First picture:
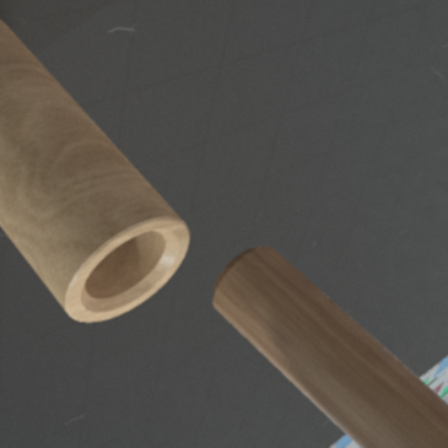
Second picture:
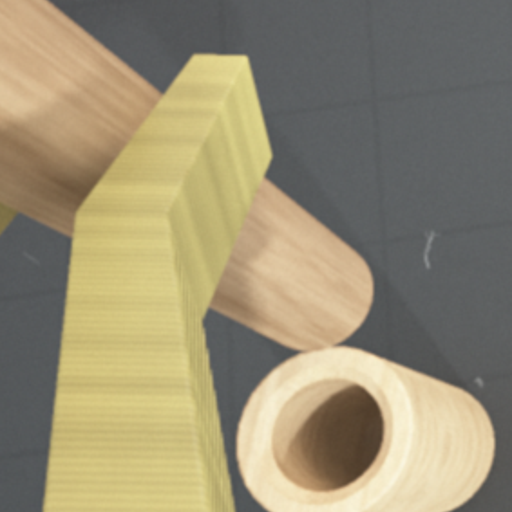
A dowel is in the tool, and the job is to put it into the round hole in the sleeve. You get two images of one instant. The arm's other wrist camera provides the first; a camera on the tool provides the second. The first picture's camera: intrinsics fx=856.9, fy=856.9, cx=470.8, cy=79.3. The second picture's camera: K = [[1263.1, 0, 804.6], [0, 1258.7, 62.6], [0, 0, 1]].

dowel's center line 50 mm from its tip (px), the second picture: [140, 180]
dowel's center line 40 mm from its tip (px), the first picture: [405, 426]
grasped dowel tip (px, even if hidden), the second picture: [321, 298]
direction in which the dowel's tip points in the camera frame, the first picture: [-0.76, -0.53, 0.36]
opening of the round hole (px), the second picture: [324, 433]
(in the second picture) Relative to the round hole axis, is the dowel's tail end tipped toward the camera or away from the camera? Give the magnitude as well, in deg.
away, 3 degrees
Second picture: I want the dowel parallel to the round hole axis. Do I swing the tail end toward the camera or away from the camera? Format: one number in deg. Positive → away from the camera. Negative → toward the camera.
-3
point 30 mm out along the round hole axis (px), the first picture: [242, 404]
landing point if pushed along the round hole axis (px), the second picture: [339, 306]
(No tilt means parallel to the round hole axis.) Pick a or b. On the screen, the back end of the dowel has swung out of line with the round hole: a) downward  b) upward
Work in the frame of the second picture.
b
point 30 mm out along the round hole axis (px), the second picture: [240, 421]
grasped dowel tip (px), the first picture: [237, 271]
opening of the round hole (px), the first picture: [131, 271]
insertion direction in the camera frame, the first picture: [-0.71, -0.57, 0.40]
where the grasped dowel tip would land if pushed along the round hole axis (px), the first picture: [212, 243]
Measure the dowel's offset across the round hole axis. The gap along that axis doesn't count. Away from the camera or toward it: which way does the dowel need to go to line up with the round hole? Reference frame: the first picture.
toward
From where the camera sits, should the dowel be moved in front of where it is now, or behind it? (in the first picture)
in front
